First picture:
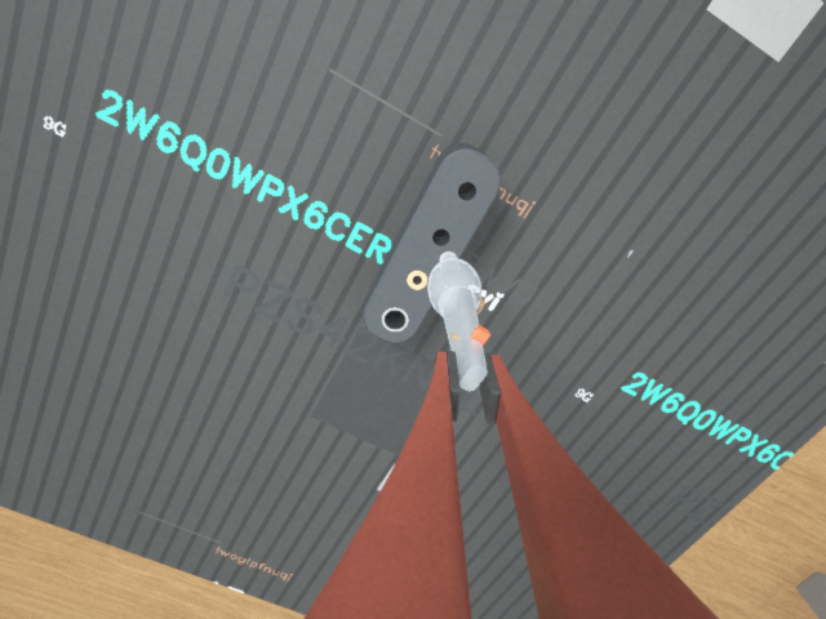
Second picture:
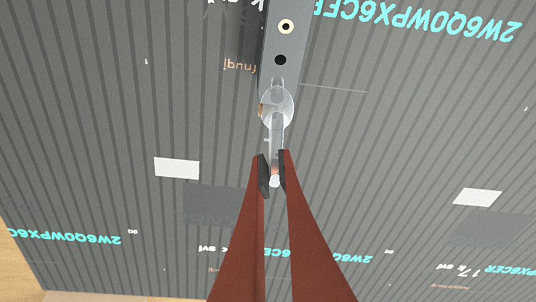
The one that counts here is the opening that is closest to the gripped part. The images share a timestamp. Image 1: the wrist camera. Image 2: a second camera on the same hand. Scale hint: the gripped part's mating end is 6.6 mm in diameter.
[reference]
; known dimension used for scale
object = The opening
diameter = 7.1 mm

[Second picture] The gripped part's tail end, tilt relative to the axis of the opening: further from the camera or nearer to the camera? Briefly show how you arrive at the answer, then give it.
Leading end at [277, 80]
50 mm back along its center line: [276, 140]
If it were straight, that would be at [279, 142]
The difference has a component of 2.7 px nearer to the camera
At about 1.68 px/mm, that's 2.7 / 1.68 = 1.6 mm
Its tail end leans asin(1.6 / 50) = 2° that way, so its leading end points further from the camera
=> nearer
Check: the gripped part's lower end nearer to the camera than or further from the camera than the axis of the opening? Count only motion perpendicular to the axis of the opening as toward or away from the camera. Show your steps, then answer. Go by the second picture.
The second picture: leading end at [277, 80], opening at [280, 59]
The first picture: leading end at [448, 260], opening at [441, 237]
Let g be the gap along the axis, d the offset away from the second picture's camera, and s the offset to the right in the second picture
s ≈ -2.2 mm
In the second picture it looks 10.5 mm out along the axis: 0.5 g + 0.87 d + 0.01 s = 10.5
In the first picture it looks 8.3 mm out along the axis: 0.27 g - 0.86 d - 0.43 s = 8.3
Solving: g = 23.2 mm, d = -1.3 mm
=> nearer
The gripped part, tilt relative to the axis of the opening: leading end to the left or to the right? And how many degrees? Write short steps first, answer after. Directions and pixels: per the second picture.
Leading end at [277, 80]
50 mm back along its center line: [276, 140]
If it were straight, that would be at [279, 142]
The difference has a component of 3.7 px to the left
At about 2.26 px/mm, that's 3.7 / 2.26 = 1.6 mm
Its tail end leans asin(1.6 / 50) = 2° that way, so its leading end points to the right
=> 2° right
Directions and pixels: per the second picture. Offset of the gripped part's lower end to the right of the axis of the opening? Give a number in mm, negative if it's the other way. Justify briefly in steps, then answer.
Leading end at [277, 80], opening at [280, 59]
Gap along the axis ≈ 23.2 mm
Pushed straight in, it lands at [276, 58]
Its miss has a component of 3.8 px to the left
Scale that way ≈ 1.71 px/mm
Offset = 3.8 / 1.71 = 2.2 mm
=> -2.2
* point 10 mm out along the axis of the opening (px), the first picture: [442, 244]
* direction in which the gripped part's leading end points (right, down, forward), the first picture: [-0.01, -0.44, 0.90]
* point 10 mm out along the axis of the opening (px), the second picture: [280, 69]
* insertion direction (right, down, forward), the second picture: [0.00, -0.69, 0.72]
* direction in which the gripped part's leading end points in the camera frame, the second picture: [0.03, -0.67, 0.74]
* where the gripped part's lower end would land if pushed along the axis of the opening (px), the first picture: [445, 242]
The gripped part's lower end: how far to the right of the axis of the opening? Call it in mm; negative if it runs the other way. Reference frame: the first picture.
1.4
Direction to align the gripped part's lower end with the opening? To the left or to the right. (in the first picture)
left
